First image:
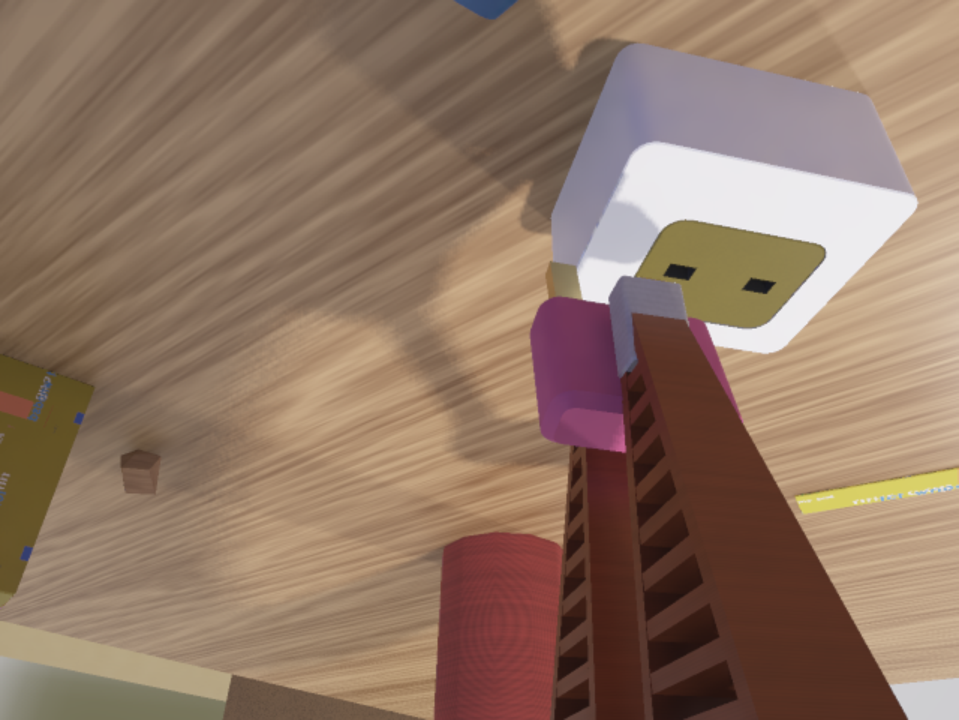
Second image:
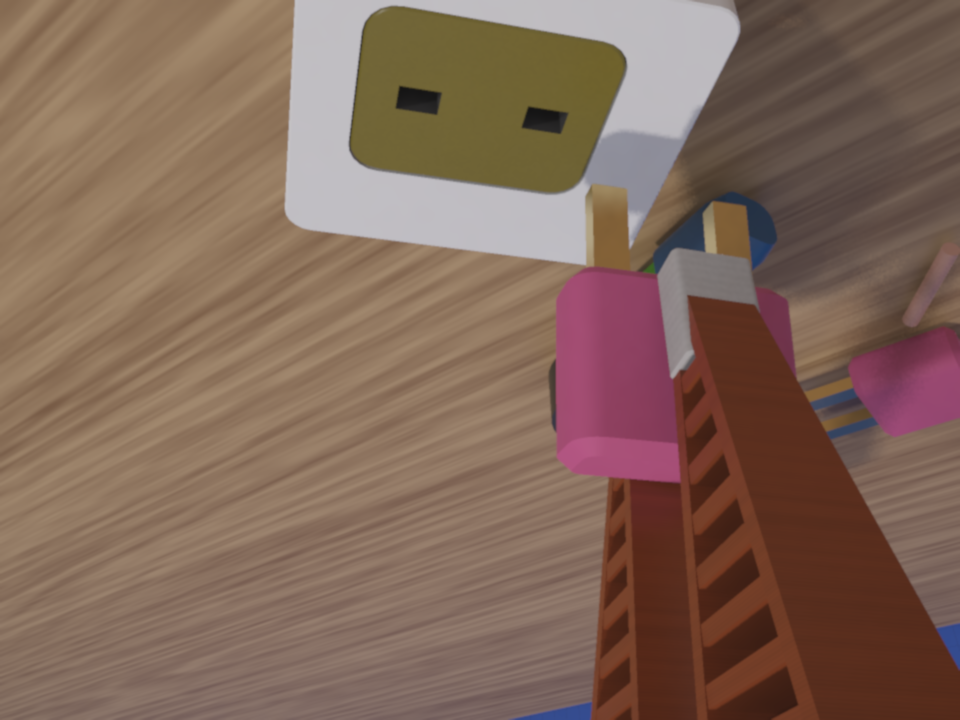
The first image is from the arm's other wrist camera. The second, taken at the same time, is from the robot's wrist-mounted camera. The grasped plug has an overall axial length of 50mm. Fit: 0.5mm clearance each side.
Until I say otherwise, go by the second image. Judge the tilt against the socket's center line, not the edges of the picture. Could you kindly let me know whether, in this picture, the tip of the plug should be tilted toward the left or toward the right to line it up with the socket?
The tip should be tilted toward the left.
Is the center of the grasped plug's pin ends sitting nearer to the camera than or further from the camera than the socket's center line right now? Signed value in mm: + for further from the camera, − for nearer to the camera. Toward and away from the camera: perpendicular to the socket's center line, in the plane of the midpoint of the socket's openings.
16
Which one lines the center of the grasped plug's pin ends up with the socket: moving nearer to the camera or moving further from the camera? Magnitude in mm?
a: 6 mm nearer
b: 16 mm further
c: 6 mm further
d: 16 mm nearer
d
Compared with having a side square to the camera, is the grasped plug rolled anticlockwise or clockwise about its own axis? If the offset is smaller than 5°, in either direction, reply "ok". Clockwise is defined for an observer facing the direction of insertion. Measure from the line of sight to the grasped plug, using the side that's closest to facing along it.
clockwise
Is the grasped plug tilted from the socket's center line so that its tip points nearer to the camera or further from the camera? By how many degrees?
11° nearer
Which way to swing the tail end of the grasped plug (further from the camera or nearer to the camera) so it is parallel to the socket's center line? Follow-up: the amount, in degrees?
11° nearer
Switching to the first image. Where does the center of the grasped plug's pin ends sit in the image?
(604, 276)
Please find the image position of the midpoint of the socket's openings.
(719, 279)
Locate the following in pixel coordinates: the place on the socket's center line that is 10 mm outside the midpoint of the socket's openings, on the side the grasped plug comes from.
(726, 309)
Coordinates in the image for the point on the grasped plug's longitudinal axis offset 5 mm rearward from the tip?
(608, 289)
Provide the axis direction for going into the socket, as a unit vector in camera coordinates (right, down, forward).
[0.02, -0.82, 0.57]
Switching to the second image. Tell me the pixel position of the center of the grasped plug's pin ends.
(665, 198)
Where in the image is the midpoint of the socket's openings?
(482, 110)
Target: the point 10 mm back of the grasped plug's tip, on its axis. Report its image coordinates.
(668, 248)
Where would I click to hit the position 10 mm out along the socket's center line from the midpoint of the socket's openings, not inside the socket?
(483, 151)
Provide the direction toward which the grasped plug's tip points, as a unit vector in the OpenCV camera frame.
[0.02, -0.92, 0.38]
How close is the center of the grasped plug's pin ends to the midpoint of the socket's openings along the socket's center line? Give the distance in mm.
10 mm
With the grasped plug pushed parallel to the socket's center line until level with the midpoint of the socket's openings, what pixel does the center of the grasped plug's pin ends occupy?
(658, 157)
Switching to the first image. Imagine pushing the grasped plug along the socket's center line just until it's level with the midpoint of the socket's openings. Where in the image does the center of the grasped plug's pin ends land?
(601, 245)
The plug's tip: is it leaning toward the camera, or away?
away
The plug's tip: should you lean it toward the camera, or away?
toward
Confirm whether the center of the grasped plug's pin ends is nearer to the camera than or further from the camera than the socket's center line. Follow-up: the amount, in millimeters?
21 mm nearer
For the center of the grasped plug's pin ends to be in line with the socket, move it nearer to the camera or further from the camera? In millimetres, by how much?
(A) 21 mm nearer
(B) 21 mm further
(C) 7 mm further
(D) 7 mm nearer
B
